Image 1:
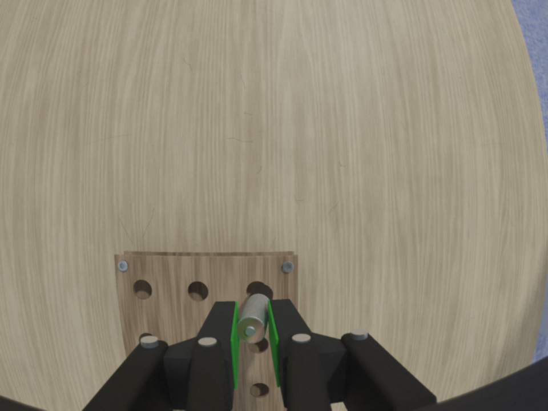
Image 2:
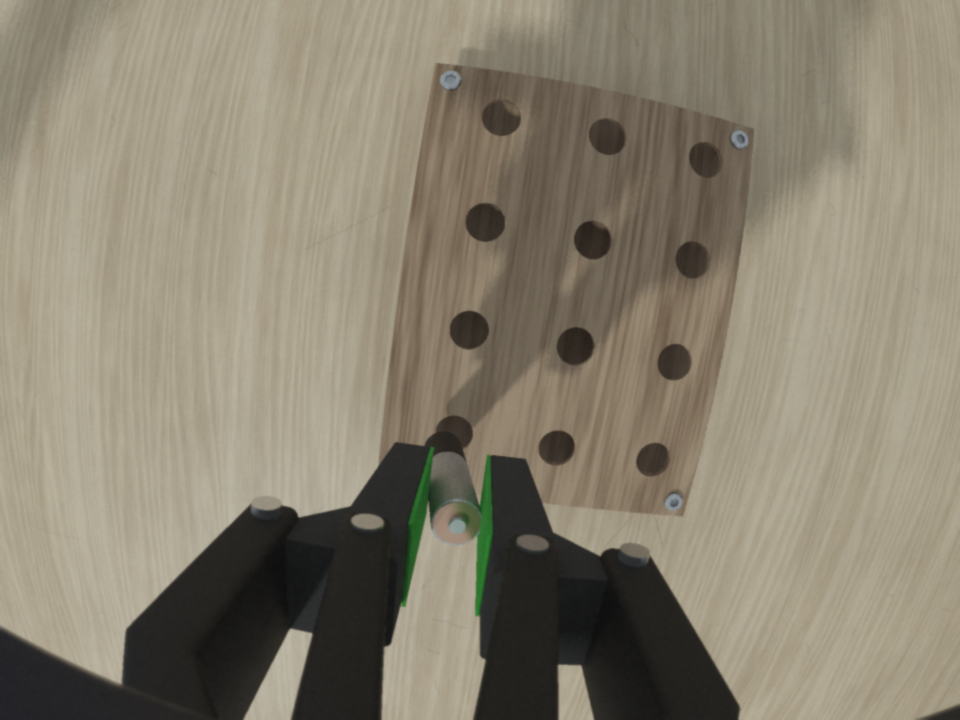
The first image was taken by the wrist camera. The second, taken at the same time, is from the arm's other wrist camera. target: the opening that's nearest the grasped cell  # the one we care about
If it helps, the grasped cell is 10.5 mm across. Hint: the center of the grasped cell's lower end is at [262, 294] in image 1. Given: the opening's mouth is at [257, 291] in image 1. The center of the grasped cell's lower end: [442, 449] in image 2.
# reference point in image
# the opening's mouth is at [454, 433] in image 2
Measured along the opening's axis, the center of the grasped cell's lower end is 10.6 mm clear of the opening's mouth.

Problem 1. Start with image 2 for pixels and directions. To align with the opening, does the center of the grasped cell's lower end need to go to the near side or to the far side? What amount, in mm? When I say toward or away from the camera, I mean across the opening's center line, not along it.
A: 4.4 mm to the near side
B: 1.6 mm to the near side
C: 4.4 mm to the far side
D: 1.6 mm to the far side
B
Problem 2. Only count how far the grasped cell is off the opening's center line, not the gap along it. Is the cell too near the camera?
No
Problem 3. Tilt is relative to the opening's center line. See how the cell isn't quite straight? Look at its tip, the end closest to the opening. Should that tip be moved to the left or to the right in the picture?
Right
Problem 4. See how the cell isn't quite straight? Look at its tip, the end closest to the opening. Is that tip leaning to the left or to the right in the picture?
Left
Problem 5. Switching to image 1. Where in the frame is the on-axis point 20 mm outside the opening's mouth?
[258, 303]
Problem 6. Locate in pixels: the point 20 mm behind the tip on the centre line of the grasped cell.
[257, 307]
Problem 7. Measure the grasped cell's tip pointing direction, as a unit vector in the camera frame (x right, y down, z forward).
[0.06, 0.00, 1.00]
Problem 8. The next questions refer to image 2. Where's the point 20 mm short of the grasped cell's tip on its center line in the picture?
[448, 477]
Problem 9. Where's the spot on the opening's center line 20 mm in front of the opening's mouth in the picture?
[449, 457]
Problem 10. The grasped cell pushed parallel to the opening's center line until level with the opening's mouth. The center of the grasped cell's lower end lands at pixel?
[445, 437]
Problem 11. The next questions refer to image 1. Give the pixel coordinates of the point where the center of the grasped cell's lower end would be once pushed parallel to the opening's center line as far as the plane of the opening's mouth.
[261, 288]
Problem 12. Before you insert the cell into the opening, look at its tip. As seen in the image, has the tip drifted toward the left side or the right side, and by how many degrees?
The right side, 8 degrees
